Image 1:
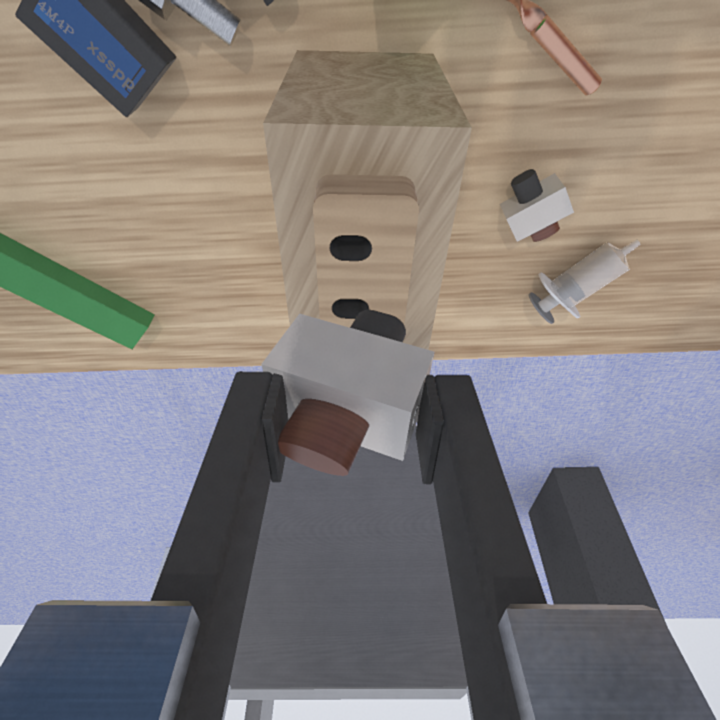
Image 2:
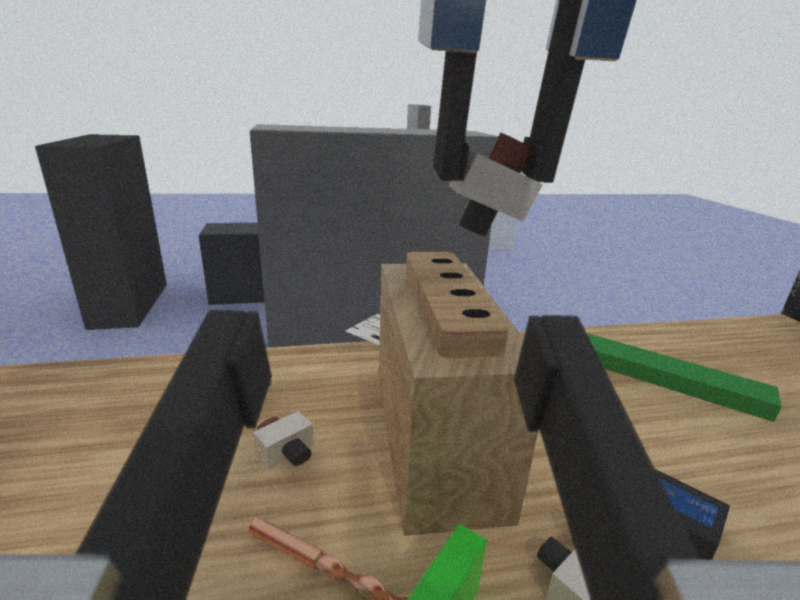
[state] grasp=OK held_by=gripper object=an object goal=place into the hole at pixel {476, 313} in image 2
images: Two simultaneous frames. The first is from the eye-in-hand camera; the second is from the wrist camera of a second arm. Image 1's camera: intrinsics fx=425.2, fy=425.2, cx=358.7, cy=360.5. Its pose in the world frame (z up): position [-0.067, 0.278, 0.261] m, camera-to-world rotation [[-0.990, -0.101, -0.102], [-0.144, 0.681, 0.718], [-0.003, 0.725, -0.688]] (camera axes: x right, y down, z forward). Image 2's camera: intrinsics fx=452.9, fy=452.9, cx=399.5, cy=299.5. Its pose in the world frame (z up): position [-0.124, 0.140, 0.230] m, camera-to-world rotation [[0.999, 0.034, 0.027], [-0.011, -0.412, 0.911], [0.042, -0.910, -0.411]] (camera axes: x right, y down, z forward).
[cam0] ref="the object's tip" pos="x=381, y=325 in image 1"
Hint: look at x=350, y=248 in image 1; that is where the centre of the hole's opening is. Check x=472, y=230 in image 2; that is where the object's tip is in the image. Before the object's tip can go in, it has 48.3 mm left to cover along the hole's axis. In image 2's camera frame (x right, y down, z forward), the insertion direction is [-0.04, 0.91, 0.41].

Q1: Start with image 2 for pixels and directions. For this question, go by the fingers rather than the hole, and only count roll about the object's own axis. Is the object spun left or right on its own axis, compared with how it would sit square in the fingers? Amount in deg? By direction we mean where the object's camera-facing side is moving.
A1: 0 degrees
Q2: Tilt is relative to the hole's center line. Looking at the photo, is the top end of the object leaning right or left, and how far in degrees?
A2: Right, 20°
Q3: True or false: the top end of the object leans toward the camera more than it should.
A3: False
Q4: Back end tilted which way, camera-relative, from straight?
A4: Away from the camera.
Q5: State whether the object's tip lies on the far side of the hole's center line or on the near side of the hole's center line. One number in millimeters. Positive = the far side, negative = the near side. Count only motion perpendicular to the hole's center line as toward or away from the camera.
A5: -8
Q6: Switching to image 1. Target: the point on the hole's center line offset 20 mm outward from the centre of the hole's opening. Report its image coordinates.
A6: x=349, y=280
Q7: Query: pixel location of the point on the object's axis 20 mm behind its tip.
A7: x=354, y=375
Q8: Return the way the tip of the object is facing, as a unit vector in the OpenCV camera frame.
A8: [0.37, -0.68, 0.64]
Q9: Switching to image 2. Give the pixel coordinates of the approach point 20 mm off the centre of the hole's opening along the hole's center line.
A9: x=480, y=279
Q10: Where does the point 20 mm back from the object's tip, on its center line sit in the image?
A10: x=490, y=192
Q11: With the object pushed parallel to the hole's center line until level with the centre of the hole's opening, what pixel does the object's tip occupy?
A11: x=462, y=318
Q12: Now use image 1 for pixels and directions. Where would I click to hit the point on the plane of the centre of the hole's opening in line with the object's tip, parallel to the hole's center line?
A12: x=377, y=235
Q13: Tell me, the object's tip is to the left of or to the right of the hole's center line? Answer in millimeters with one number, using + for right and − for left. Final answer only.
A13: 10
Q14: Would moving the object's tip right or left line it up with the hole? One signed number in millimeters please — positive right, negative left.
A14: -10
